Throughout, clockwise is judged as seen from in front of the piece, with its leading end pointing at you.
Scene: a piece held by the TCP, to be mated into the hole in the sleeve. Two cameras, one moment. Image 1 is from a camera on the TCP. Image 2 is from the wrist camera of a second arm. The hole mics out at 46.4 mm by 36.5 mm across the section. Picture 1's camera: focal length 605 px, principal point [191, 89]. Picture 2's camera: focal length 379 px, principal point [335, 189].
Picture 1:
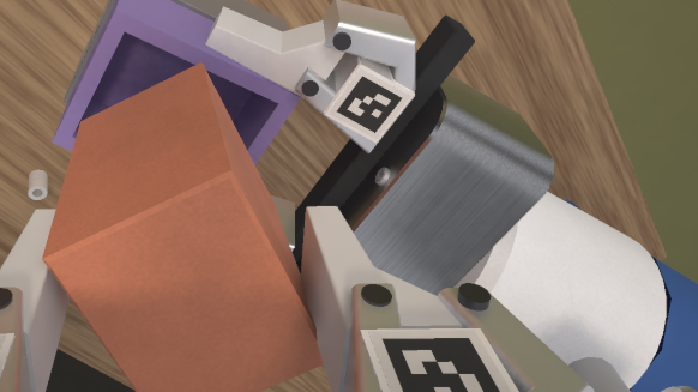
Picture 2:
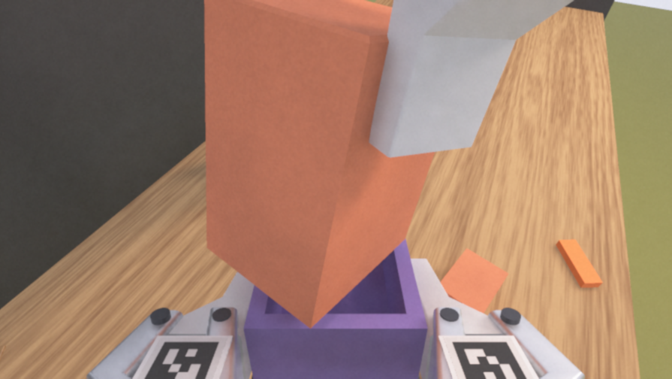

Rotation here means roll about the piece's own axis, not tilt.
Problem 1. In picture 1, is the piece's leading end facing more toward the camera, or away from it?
away
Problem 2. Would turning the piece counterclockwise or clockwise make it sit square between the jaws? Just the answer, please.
counterclockwise
